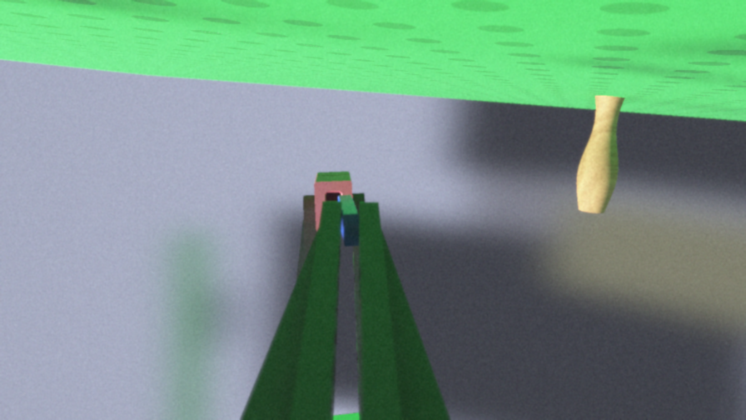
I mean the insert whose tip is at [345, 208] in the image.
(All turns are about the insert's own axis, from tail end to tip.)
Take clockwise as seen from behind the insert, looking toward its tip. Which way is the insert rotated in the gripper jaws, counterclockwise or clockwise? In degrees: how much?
Counterclockwise, 4°
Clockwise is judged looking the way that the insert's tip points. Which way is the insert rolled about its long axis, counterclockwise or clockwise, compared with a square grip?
Counterclockwise
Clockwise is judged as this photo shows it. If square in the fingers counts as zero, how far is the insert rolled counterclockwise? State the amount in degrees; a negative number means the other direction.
+4
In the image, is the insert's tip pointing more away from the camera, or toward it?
Away
